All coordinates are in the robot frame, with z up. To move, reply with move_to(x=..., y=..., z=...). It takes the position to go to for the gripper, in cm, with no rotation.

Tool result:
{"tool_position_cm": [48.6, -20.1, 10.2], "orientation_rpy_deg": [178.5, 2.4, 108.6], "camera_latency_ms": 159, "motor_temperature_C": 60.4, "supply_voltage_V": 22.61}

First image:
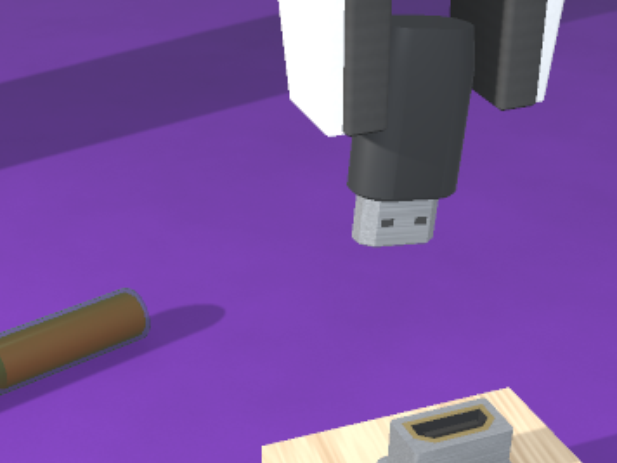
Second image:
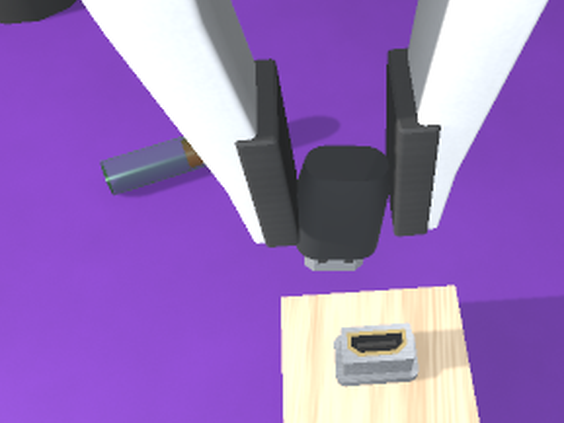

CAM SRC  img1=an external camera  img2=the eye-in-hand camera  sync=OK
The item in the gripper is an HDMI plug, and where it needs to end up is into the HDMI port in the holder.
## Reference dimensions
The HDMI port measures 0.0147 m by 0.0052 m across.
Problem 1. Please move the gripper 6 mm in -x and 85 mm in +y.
move_to(x=48.0, y=-11.6, z=10.2)
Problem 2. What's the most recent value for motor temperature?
60.4 C
